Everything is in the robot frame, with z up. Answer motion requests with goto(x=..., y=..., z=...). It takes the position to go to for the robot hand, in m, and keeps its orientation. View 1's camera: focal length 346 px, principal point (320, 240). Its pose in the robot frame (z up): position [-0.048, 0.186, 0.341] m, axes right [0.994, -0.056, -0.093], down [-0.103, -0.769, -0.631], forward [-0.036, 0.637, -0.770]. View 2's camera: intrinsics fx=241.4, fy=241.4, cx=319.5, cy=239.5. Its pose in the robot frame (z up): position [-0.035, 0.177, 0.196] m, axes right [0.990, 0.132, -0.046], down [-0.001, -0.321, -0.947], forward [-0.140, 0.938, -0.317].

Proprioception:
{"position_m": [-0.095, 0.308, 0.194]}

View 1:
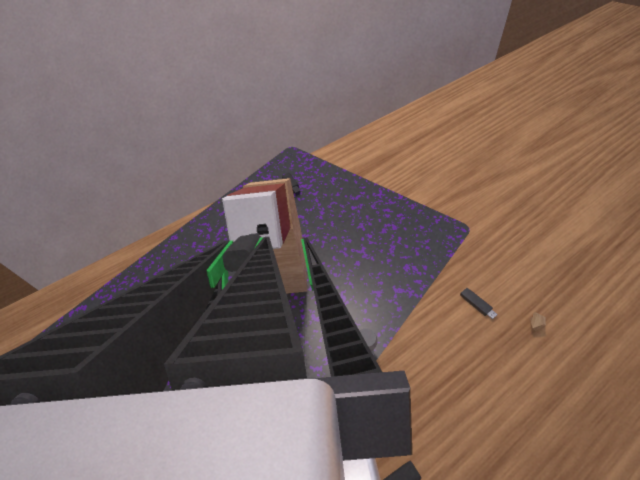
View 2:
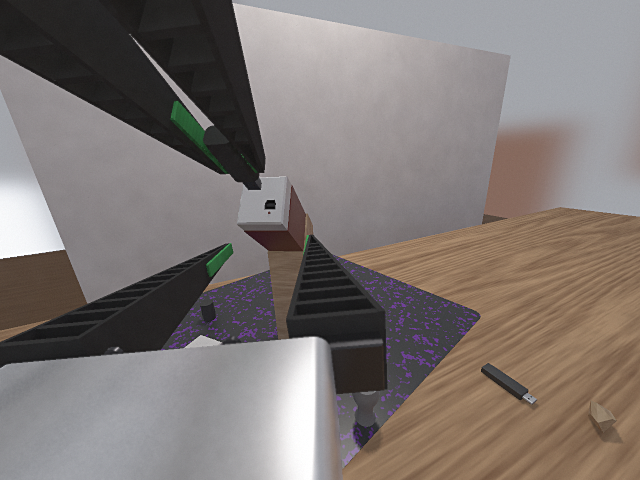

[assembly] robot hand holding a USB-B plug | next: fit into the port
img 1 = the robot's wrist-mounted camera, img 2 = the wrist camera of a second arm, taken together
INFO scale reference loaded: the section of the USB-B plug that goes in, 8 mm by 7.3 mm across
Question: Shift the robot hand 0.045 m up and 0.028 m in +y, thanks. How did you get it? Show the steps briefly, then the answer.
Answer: Now at [-0.095, 0.308, 0.194]
Move by [0.000, 0.028, 0.045]
x: -0.095 + 0.000 = -0.095
y: 0.308 + 0.028 = 0.336
z: 0.194 + 0.045 = 0.239
Answer: goto(x=-0.095, y=0.336, z=0.239)

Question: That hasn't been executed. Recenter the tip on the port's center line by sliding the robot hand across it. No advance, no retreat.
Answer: goto(x=-0.095, y=0.308, z=0.194)
